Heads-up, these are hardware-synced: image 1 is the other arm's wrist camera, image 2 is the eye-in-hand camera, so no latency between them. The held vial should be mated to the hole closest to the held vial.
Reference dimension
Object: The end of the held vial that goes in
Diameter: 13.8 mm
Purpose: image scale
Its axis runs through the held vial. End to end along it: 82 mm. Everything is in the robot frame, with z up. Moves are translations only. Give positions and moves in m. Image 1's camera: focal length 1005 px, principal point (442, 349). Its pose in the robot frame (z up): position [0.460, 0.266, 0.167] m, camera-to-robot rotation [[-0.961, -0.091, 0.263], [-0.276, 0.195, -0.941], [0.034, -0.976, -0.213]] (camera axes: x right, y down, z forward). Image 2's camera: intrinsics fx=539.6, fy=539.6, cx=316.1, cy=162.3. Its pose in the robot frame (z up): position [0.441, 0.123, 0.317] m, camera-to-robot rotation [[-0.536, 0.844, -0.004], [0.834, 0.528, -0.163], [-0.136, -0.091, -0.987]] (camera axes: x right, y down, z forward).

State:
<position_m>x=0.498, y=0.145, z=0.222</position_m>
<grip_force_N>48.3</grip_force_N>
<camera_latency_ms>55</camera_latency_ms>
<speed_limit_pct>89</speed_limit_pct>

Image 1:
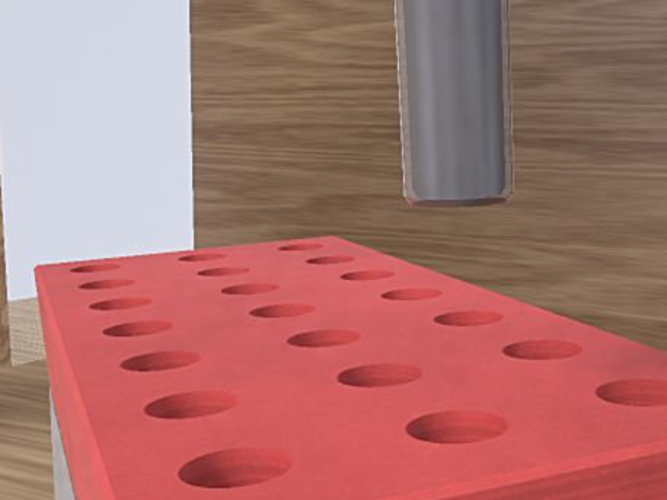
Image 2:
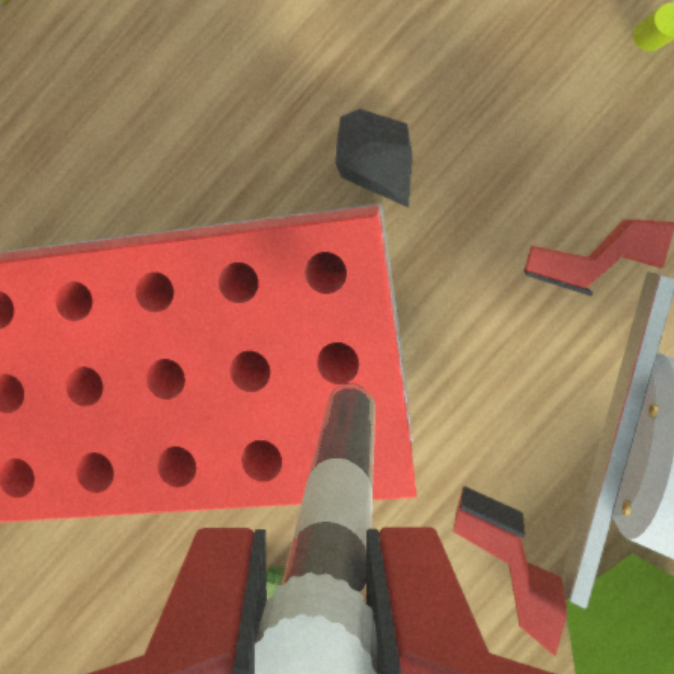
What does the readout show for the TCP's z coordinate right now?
0.222
